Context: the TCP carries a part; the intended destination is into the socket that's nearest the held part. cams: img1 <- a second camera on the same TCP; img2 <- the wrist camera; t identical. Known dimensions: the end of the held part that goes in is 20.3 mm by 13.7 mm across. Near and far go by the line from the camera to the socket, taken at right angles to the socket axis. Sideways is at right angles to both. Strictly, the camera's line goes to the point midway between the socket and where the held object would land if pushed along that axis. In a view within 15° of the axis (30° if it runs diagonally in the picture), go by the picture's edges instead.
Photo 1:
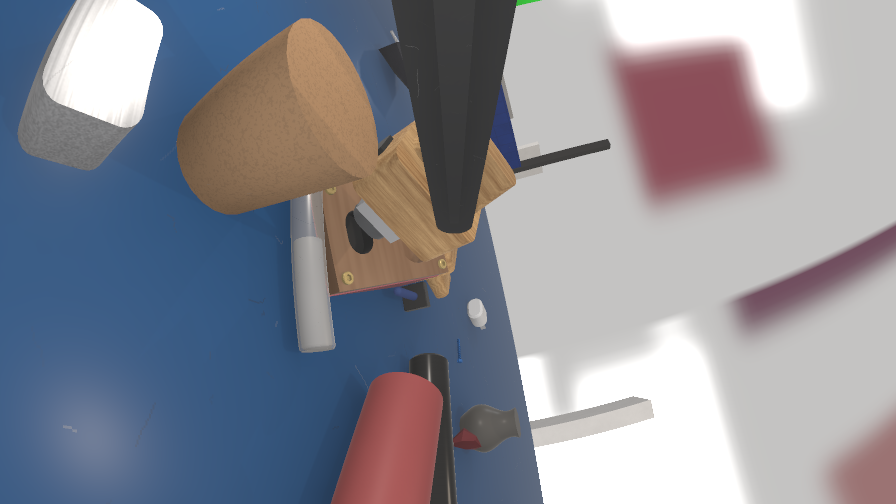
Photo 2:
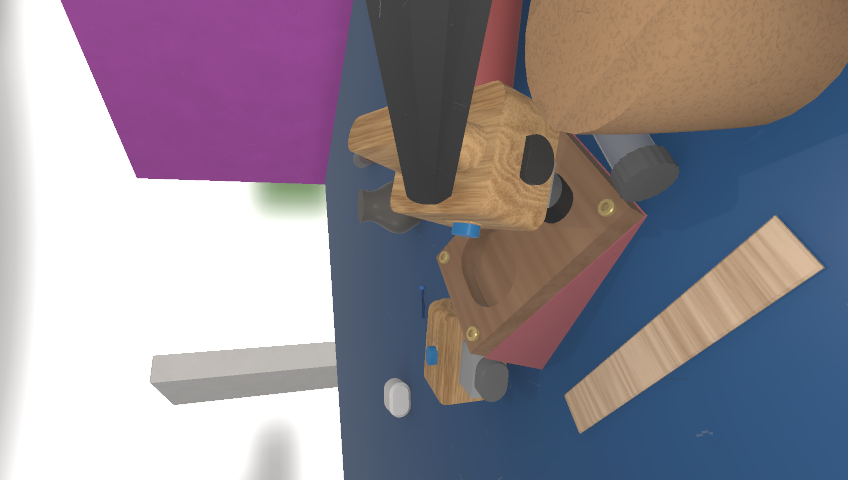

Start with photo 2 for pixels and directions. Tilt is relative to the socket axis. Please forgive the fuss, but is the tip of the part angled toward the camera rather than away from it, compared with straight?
No
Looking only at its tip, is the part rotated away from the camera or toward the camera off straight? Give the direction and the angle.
Away from the camera, 4°
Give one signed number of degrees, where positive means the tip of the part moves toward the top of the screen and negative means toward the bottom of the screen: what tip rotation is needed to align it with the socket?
-4
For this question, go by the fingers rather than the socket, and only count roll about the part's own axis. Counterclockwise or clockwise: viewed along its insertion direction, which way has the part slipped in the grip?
It has slipped clockwise in the grip.
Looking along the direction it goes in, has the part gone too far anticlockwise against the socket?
Yes
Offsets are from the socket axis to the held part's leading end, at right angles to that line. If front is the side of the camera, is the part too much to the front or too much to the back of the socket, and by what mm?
Too much to the front, 2.4 mm.
